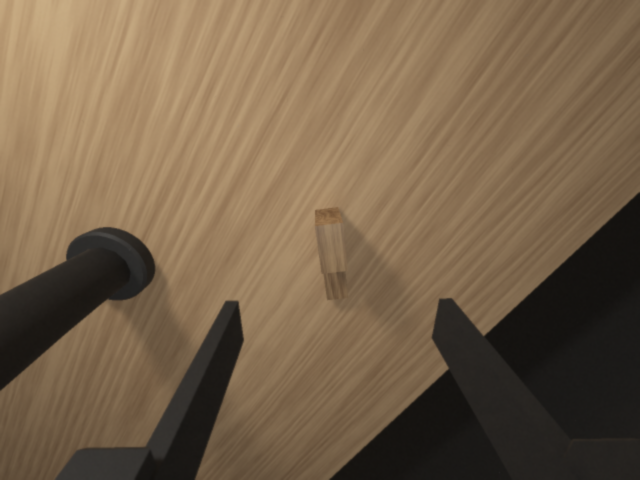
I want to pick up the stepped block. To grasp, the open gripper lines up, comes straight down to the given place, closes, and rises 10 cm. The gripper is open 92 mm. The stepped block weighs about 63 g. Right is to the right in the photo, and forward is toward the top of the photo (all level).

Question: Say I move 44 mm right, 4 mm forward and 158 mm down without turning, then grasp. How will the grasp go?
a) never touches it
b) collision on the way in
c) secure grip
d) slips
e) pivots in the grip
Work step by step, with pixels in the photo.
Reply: Open fingertips: (324, 216) and (413, 215)
Their height above the table: 33 mm
Way in: a finger hits the stepped block at (325, 224).
Answer: b
